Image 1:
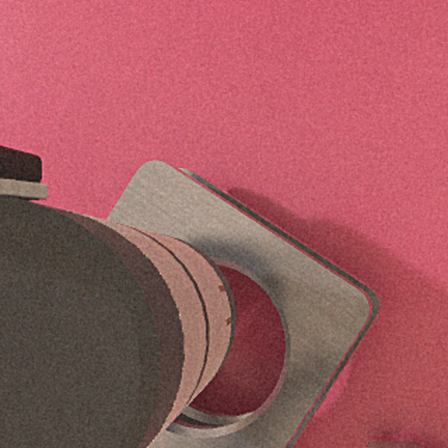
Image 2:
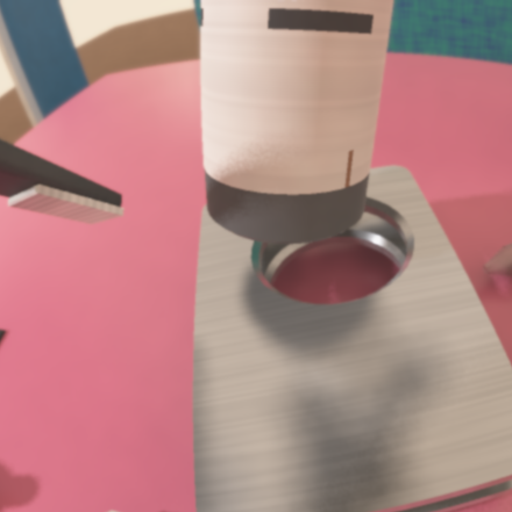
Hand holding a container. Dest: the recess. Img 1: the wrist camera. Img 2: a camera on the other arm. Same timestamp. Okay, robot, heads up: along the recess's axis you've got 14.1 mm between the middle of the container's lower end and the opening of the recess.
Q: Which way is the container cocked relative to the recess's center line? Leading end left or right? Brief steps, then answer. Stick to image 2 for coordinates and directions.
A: Leading end at (285, 206)
50 mm back along its center line: (295, 26)
If it were straight, that would be at (251, 34)
The difference has a component of 44.1 px right
At about 4.4 px/mm, that's 44.1 / 4.4 = 10.0 mm
Its back end leans asin(10.0 / 50) = 12° that way, so its leading end points left
Answer: left

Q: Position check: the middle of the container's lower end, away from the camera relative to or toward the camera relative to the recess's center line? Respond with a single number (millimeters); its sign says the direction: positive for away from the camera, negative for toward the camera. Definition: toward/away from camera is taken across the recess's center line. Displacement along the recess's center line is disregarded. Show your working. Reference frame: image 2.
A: Image 2: leading end at (285, 206), recess at (331, 241)
Image 1: leading end at (147, 320), recess at (201, 347)
Let g be the gap along the axis, d the offset away from image 2's camera, and s the offset to the right in image 2
s ≈ -11.5 mm
In image 2 it looks 11.6 mm out along the axis: 0.75 g + 0.66 d + 0.04 s = 11.6
In image 1 it looks 10.8 mm out along the axis: 0.4 g - 0.7 d - 0.59 s = 10.8
Solving: g = 14.1 mm, d = 2.3 mm
Answer: 2.3

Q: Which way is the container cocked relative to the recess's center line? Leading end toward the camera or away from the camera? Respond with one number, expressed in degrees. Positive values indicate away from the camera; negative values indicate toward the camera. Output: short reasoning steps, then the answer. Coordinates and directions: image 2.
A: If it were straight, the container would be seen about 54° from end-on
It's seen about 63° from end-on
Its back end leans 63 - 54 = 9° away from the camera, so its leading end points toward the camera
Answer: -9
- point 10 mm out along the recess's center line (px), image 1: (185, 351)
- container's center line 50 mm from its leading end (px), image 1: (85, 338)
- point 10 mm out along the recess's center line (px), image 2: (328, 215)
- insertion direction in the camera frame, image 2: [0.08, 0.62, 0.78]
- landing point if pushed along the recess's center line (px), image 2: (293, 243)
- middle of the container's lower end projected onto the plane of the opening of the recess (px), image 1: (172, 316)
